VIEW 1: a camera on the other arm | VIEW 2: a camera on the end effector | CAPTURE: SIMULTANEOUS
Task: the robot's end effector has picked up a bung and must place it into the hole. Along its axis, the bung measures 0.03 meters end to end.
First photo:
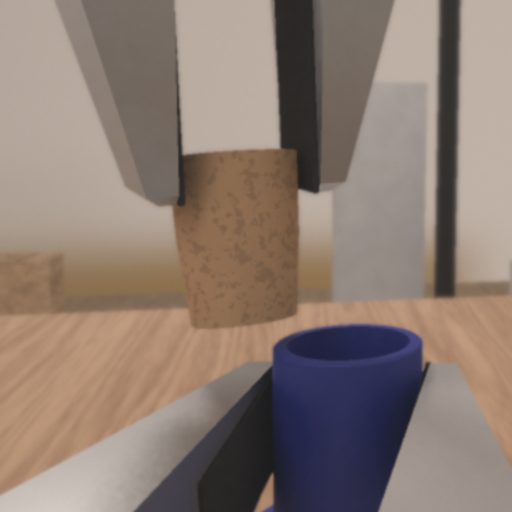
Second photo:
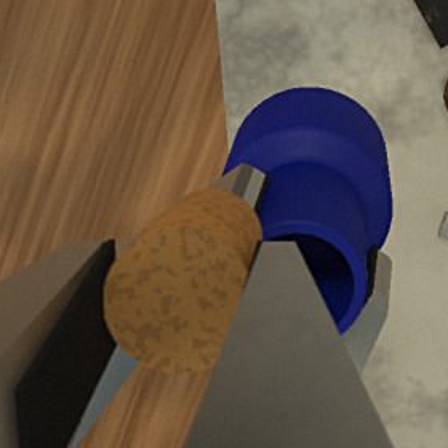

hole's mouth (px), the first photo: [349, 342]
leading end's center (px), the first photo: [245, 319]
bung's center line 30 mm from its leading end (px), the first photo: [233, 156]
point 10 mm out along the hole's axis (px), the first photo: [349, 288]
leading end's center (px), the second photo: [211, 237]
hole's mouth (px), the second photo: [296, 287]
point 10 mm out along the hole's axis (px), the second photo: [293, 314]
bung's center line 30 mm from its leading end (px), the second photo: [179, 300]
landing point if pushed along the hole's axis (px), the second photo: [214, 229]
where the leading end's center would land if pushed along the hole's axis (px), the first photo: [245, 339]
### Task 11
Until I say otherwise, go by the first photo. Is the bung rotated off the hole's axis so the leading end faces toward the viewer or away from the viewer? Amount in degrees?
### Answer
toward, 6°
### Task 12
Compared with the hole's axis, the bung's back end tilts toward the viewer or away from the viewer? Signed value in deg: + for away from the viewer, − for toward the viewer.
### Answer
+6
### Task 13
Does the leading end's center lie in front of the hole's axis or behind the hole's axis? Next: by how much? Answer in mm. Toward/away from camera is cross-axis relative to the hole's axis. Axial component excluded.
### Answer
behind, 6.1 mm
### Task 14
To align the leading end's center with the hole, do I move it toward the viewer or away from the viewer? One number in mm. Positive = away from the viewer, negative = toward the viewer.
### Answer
-6.1
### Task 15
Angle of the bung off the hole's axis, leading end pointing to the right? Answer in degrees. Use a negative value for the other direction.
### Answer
+4
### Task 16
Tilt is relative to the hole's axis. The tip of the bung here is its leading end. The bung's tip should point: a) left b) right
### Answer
a
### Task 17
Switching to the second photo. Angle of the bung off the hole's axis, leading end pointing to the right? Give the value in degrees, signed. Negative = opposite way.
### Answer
+3
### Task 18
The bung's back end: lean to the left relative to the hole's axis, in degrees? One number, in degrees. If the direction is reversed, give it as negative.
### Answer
+3
